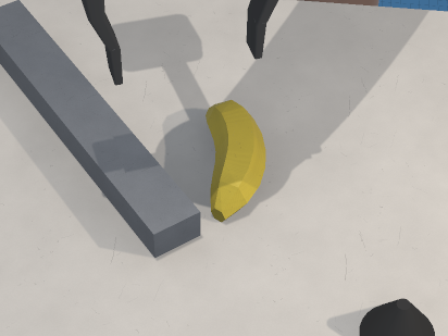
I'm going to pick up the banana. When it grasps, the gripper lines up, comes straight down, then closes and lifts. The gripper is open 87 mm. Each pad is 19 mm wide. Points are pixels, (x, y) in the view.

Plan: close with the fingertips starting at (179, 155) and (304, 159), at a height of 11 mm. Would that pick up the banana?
Yes.
